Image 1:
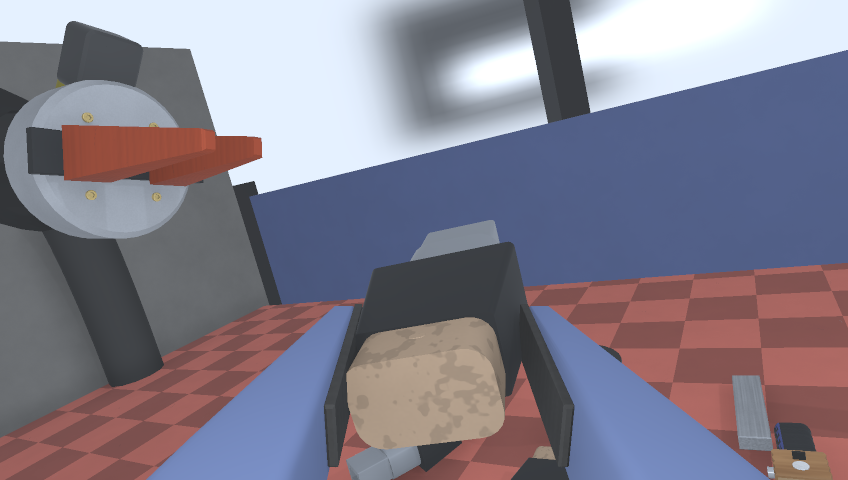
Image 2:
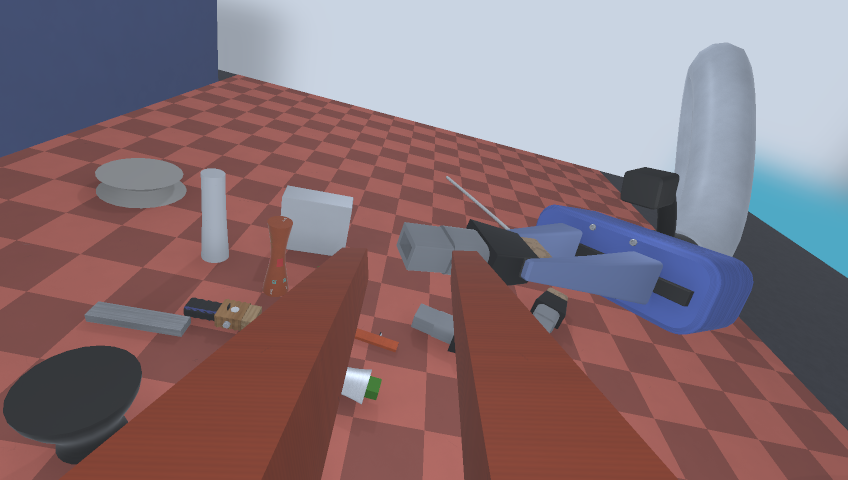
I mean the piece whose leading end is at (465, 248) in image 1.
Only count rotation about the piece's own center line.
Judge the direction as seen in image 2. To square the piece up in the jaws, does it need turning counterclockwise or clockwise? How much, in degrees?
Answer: counterclockwise, 15°
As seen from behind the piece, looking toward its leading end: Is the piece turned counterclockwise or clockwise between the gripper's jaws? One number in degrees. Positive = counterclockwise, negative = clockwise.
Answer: +15
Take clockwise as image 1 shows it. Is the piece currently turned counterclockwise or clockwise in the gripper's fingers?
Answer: counterclockwise
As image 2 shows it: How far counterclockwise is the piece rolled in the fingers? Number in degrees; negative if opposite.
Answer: -15
